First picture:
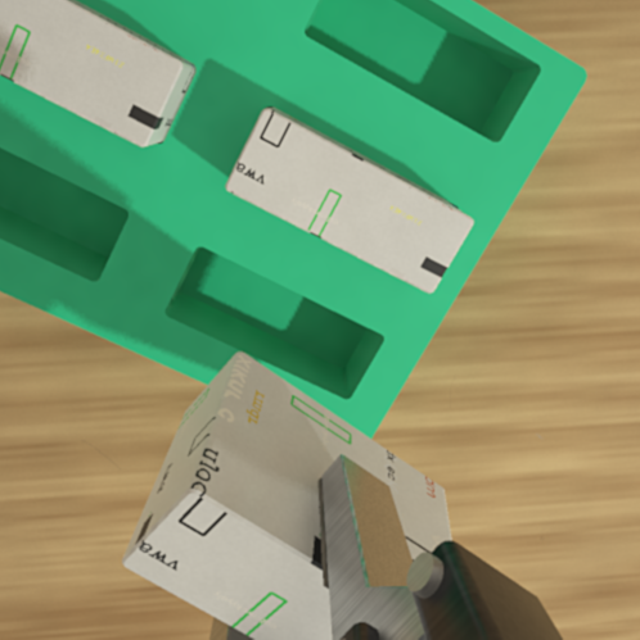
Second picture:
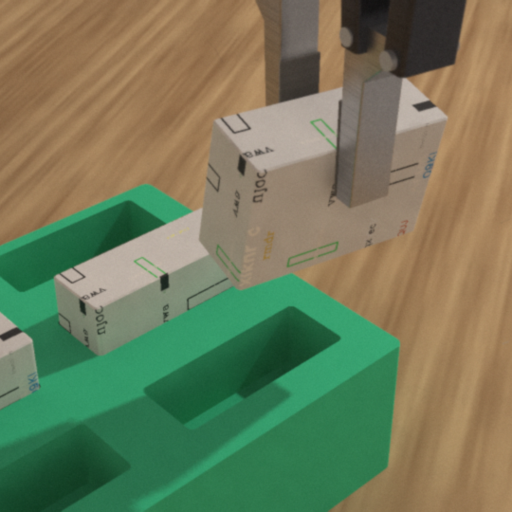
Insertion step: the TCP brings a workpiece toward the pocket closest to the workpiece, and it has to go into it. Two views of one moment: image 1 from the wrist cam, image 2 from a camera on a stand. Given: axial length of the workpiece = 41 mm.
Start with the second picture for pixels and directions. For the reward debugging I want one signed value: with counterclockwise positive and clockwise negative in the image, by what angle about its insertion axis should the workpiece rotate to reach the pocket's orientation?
10°

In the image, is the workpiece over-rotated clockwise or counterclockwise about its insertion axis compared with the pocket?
clockwise

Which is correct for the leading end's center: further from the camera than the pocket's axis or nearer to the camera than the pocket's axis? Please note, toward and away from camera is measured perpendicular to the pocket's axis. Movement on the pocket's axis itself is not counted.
further

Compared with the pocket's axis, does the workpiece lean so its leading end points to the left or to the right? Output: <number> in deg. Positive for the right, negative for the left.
-7

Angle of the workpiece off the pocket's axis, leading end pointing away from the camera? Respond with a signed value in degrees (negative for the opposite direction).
9

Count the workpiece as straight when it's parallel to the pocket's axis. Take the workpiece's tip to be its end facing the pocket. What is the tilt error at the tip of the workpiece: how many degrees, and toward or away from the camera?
9° away from the camera

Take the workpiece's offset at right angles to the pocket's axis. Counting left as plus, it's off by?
-18 mm

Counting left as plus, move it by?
18 mm
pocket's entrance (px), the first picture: (276, 325)
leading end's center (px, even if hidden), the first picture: (317, 451)
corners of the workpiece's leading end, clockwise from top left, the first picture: (240, 351), (443, 489), (384, 539), (186, 412)
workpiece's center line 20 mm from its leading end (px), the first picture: (310, 518)
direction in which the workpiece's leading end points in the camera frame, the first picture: [0.05, -0.41, 0.91]
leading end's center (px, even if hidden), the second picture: (308, 235)
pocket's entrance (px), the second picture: (245, 363)
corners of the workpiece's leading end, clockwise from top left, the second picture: (199, 239), (370, 186), (413, 230), (238, 290)
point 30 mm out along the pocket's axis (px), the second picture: (244, 282)
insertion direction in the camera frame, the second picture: [-0.02, 0.82, 0.57]
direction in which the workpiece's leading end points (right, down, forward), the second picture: [-0.15, 0.72, 0.68]
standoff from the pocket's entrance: 43 mm
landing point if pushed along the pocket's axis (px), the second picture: (304, 352)
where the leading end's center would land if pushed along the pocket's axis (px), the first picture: (313, 373)

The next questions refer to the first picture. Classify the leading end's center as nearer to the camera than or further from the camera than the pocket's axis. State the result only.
further

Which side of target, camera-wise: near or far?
Far.

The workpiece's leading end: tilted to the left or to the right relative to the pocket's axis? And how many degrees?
5 degrees right

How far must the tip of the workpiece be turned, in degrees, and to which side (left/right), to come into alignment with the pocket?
5 degrees, left
